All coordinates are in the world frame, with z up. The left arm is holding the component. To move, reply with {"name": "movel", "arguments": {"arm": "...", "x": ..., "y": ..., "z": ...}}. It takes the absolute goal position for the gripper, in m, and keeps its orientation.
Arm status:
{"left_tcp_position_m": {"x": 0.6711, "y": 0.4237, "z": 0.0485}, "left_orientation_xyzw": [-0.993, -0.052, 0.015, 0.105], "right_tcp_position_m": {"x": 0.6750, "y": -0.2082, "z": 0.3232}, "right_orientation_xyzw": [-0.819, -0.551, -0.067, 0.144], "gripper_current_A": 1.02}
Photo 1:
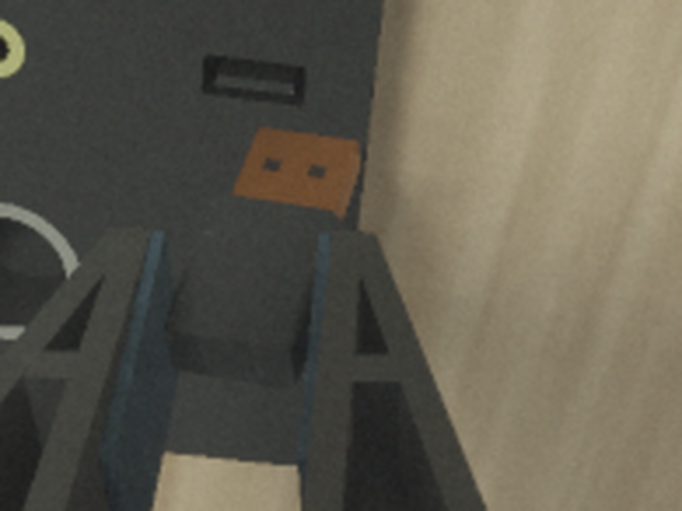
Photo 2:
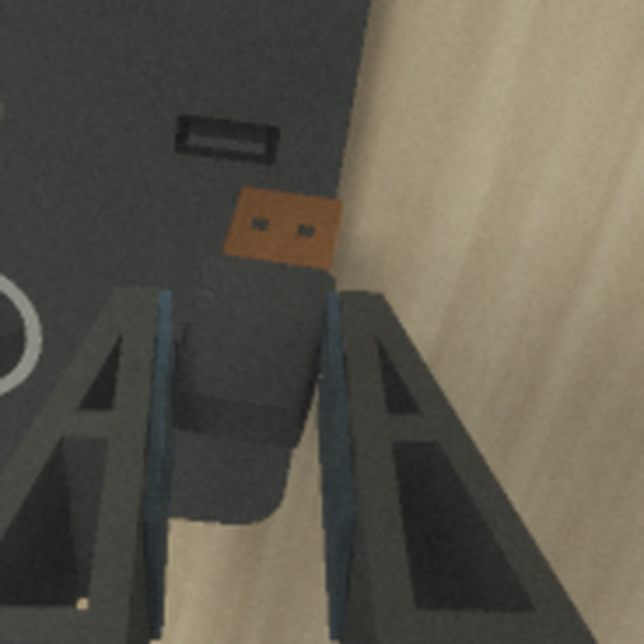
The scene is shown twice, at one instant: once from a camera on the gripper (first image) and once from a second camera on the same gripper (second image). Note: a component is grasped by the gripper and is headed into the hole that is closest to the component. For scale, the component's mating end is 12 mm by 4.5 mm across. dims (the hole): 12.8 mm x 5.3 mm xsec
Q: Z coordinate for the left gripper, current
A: 0.0485
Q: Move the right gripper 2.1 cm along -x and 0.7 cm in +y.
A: {"name": "movel", "arguments": {"arm": "right", "x": 0.6540, "y": -0.2012, "z": 0.3232}}
